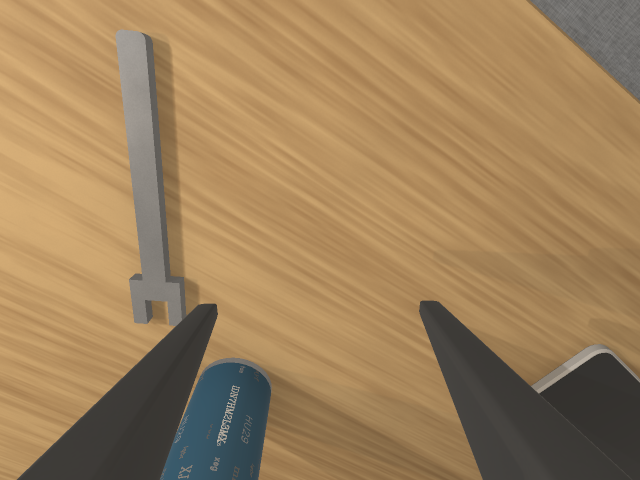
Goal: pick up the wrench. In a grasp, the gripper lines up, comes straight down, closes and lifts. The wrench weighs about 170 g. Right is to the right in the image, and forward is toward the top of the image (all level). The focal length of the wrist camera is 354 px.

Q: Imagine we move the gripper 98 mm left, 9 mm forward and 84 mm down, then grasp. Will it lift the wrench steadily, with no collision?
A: Yes.

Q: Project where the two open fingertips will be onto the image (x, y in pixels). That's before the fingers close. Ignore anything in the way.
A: [82, 216] and [212, 214]

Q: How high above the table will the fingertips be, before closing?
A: 4 mm

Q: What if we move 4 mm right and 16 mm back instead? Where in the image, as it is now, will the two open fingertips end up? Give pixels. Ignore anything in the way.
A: [233, 344] and [426, 341]

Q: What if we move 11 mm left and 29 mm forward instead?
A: [176, 236] and [397, 233]

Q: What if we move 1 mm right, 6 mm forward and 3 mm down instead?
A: [219, 291] and [421, 289]

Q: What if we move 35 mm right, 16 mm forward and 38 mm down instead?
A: [311, 233] and [476, 231]

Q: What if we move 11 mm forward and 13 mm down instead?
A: [222, 266] and [413, 264]

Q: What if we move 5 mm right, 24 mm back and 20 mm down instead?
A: [245, 330] and [412, 328]
